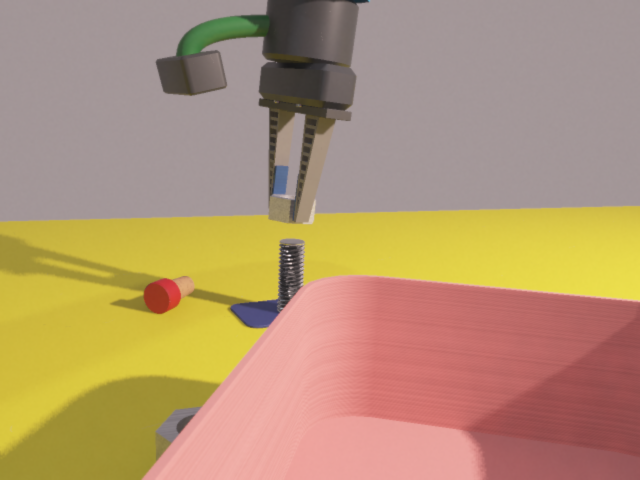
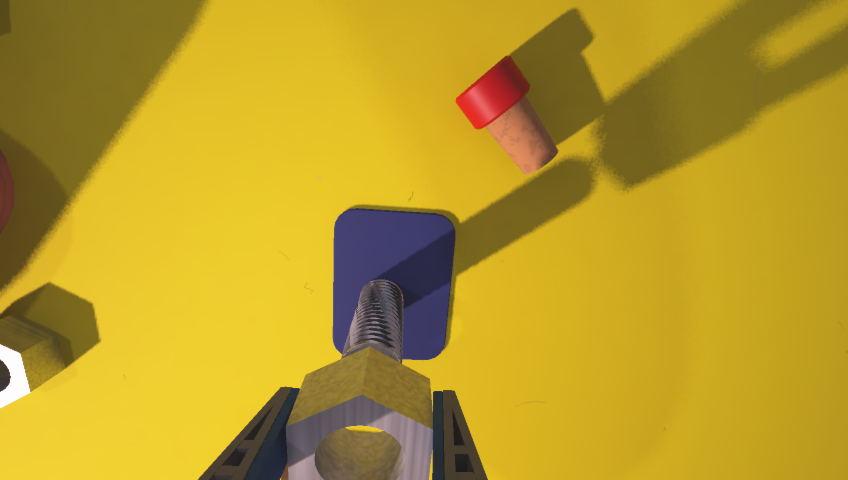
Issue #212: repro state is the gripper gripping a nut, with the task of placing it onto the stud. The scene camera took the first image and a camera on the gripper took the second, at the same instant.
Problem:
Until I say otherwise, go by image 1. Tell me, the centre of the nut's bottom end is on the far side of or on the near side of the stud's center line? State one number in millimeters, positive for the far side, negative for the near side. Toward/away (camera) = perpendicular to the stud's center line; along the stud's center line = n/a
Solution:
+0.3

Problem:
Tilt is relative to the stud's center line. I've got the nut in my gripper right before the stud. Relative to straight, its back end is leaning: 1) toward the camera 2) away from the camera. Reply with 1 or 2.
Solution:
2

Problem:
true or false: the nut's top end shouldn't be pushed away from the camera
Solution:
true

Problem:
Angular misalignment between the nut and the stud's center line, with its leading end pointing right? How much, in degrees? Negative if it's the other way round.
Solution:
-4
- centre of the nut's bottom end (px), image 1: (291, 220)
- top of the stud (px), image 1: (292, 241)
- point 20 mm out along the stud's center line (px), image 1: (293, 214)
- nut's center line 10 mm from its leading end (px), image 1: (292, 206)
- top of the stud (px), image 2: (370, 372)
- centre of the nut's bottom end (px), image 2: (367, 404)
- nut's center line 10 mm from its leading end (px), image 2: (363, 435)
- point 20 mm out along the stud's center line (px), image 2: (362, 418)
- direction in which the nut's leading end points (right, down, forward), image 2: [-0.04, -0.33, 0.94]
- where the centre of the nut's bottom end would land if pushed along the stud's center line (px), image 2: (372, 369)
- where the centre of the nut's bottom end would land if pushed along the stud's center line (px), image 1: (290, 240)
